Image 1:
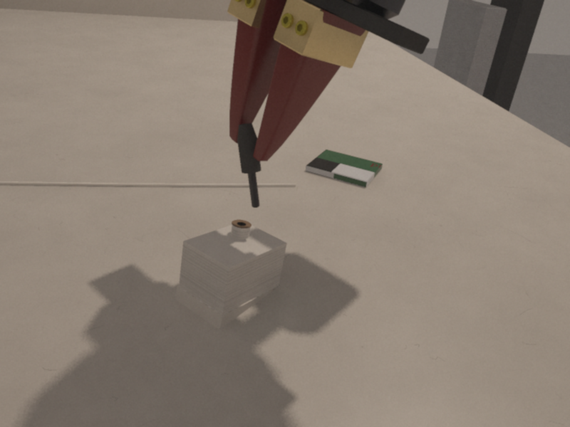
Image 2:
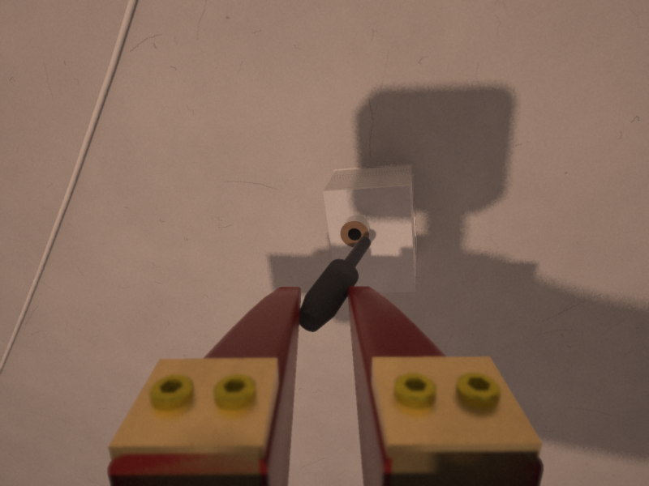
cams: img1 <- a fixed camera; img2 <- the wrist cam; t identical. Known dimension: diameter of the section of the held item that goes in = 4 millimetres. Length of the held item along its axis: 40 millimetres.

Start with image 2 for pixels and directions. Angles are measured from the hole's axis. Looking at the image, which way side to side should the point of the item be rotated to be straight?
Left

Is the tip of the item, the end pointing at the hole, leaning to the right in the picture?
Yes

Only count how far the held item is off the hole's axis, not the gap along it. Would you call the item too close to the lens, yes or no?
Yes

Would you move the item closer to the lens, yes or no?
No

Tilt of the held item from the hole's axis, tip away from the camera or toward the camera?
Toward

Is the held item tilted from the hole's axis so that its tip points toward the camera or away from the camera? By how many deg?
11 degrees toward

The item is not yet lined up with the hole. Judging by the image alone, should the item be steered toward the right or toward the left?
Toward the left
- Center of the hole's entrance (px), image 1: (241, 224)
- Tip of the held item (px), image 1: (255, 207)
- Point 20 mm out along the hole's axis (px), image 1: (247, 186)
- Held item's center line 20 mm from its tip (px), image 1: (250, 167)
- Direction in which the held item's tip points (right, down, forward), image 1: [0.10, 0.95, 0.30]
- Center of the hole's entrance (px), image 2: (354, 234)
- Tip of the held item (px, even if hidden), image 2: (365, 241)
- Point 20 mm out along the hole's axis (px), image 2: (345, 261)
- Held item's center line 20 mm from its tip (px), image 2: (340, 276)
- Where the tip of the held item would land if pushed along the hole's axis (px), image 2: (369, 227)
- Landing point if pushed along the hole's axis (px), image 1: (252, 226)

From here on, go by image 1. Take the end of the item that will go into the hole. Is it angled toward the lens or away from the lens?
Toward the lens

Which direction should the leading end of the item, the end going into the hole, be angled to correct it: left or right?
left

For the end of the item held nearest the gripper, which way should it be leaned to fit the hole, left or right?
right
